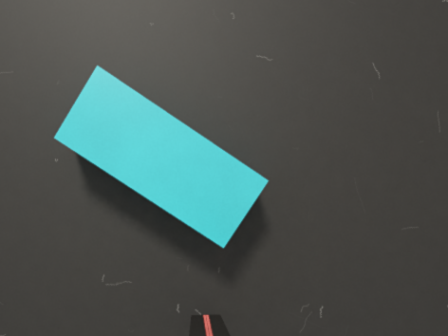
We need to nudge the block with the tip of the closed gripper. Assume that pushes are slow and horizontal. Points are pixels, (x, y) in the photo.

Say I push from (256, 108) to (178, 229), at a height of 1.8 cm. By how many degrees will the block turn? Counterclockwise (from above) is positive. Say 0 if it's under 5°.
-48
